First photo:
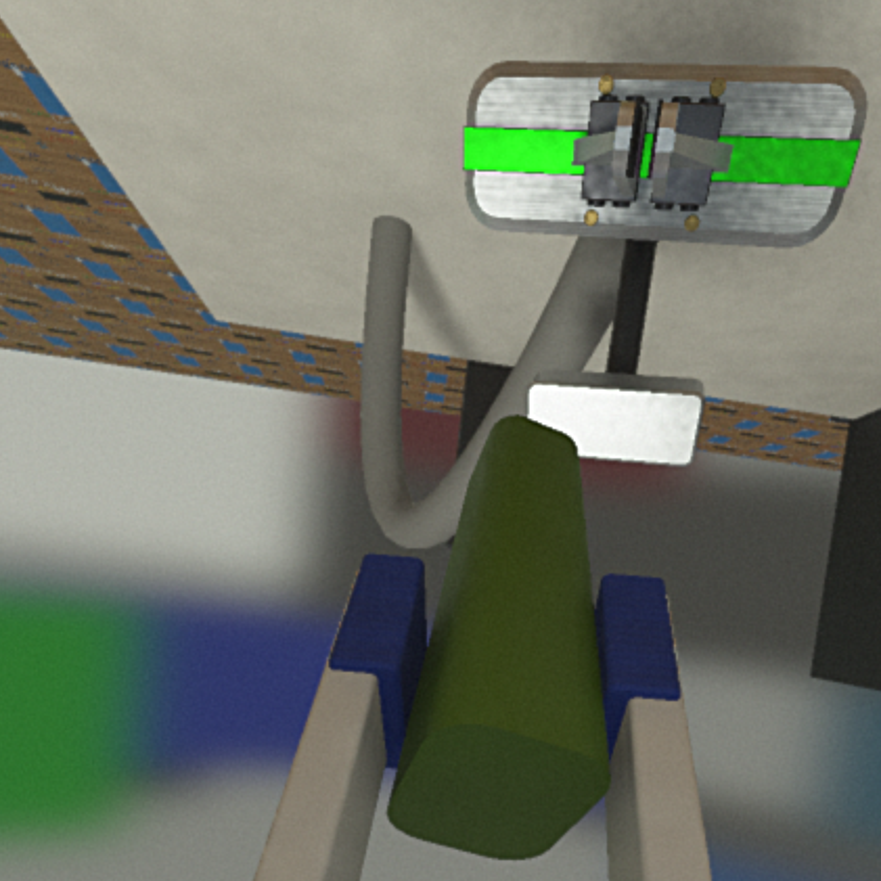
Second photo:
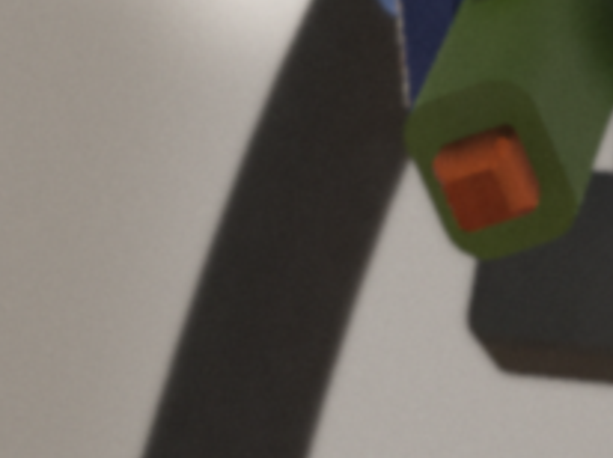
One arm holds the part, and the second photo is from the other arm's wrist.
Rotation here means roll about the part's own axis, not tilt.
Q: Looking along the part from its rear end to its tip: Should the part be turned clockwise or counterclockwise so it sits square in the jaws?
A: Counterclockwise
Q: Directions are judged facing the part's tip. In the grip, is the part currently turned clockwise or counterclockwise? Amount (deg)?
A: Counterclockwise, 19 degrees
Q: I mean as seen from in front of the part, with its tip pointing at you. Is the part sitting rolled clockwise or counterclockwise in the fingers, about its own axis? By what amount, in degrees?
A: Counterclockwise, 19 degrees
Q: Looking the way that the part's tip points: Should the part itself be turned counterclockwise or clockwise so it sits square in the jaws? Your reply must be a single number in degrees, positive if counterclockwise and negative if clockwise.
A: 19
